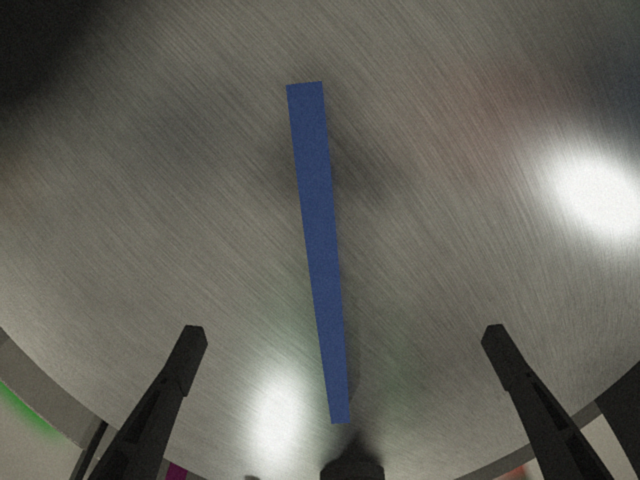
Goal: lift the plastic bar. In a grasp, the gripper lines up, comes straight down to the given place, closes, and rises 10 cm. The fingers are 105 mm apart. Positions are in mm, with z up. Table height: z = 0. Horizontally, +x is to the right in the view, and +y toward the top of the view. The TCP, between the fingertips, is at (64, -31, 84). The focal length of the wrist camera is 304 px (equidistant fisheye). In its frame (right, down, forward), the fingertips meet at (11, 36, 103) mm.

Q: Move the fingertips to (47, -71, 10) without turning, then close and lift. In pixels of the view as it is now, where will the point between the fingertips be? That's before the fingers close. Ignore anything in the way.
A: (311, 303)

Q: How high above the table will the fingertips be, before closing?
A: 10 mm

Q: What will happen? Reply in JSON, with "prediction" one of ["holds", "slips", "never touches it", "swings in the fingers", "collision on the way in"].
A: {"prediction": "holds"}

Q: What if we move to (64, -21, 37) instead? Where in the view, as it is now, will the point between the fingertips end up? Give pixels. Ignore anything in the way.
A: (344, 254)

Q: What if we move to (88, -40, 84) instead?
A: (408, 357)
